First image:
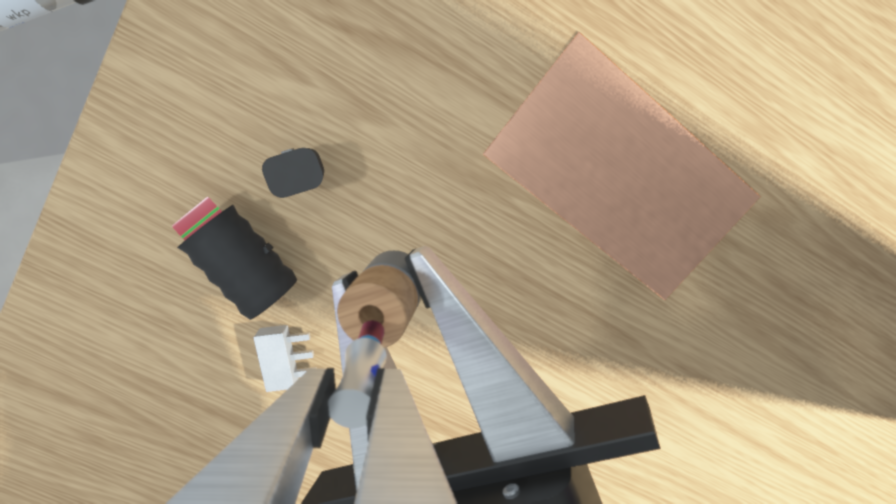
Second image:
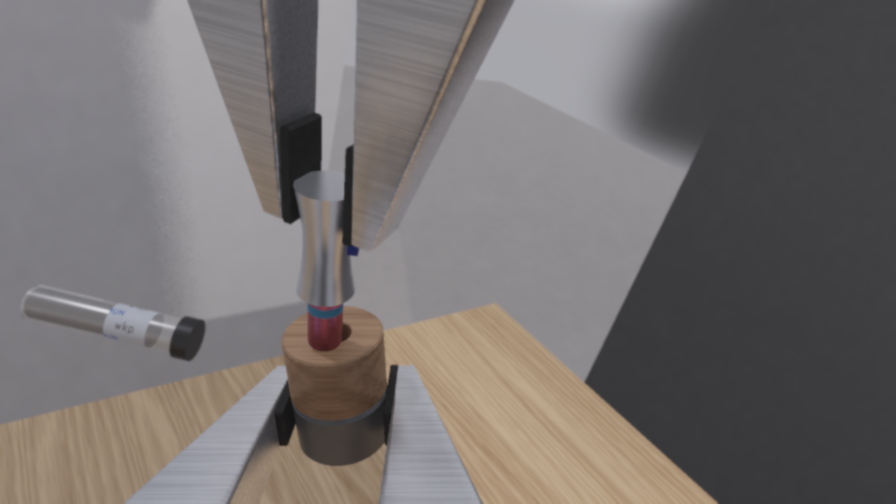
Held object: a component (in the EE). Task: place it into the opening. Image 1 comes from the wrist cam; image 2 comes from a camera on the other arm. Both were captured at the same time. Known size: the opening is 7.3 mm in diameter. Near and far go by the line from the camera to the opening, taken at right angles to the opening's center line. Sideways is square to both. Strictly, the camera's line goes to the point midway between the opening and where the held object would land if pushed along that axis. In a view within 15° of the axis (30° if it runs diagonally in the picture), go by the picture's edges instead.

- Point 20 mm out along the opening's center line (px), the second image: (322, 244)
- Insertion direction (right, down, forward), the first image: [0.18, -0.34, 0.92]
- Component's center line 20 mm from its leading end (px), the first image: (361, 371)
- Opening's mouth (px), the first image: (371, 317)
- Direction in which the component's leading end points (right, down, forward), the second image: [-0.14, 0.83, 0.54]
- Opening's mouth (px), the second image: (333, 332)
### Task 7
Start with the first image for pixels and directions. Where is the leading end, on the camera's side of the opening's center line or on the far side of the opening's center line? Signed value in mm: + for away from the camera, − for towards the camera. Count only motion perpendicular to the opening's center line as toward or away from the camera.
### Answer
2.7
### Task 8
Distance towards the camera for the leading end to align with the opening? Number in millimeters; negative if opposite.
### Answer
2.7
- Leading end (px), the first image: (373, 329)
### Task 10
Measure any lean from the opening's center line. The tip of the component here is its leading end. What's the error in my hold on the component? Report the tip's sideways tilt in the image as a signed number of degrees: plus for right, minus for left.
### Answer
-9°
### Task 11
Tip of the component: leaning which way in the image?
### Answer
Left
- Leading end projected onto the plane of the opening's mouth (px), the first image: (373, 328)
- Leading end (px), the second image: (324, 340)
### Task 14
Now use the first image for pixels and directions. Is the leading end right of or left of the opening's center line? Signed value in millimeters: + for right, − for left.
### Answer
2.4
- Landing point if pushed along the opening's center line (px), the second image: (325, 343)
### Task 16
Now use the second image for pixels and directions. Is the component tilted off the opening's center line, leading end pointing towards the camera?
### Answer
No
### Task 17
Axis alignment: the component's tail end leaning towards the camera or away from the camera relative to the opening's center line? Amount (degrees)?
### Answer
7° towards
